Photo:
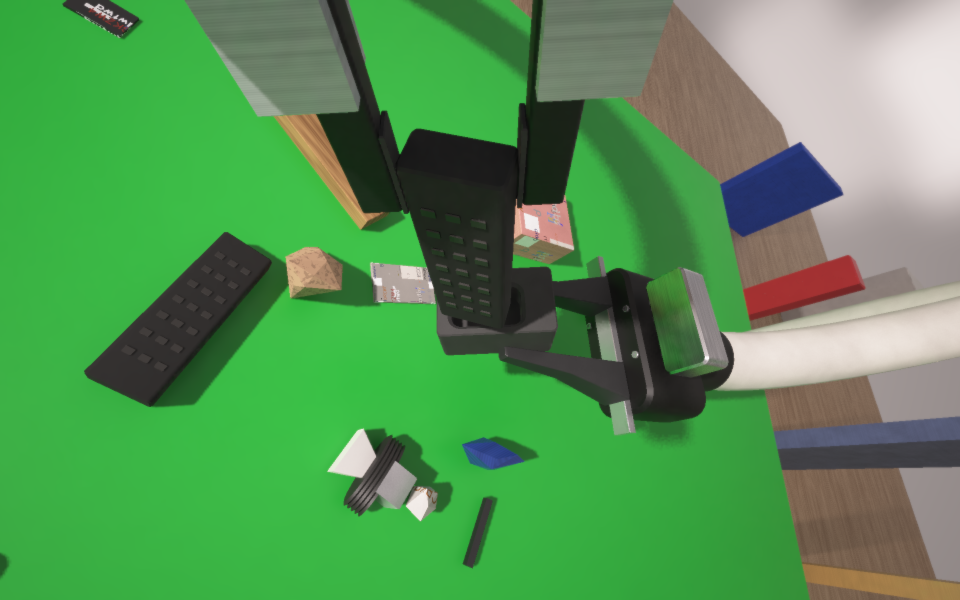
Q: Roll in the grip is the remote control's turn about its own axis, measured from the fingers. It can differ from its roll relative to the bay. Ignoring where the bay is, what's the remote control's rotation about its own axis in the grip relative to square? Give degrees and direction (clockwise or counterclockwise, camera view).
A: 18° clockwise
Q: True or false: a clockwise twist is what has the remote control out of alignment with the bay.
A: True
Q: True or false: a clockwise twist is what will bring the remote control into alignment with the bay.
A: False
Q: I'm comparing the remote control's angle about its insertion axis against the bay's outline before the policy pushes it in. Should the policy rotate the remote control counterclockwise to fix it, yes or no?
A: Yes.
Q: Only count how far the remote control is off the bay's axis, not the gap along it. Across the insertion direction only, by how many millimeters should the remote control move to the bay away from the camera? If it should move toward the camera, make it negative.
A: +7.9 mm
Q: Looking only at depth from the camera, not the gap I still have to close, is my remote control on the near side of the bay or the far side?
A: It's on the near side.
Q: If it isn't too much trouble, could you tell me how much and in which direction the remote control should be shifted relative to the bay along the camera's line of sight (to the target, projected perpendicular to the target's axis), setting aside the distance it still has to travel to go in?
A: 7.9 mm away from the camera
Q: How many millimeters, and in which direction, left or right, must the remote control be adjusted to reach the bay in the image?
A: 5.8 mm, right
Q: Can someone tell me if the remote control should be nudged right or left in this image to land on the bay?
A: It should be nudged right.
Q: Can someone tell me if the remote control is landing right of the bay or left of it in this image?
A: It's landing left of it.
